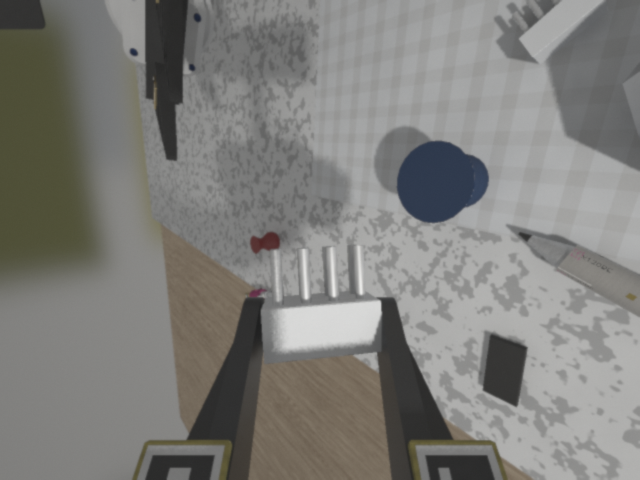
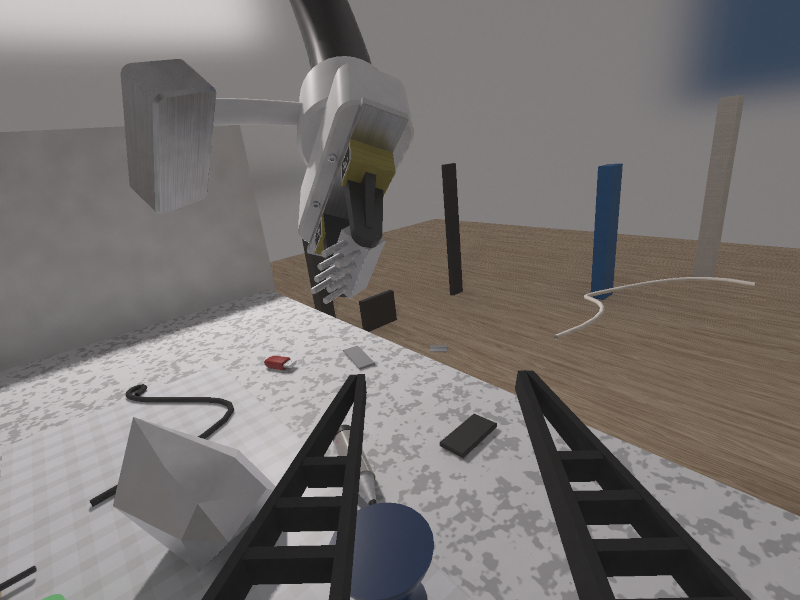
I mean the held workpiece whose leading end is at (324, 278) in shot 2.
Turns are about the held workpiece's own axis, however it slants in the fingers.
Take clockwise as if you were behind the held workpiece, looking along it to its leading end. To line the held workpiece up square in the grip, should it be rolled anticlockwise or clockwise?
Anticlockwise
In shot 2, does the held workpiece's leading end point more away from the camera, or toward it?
Toward
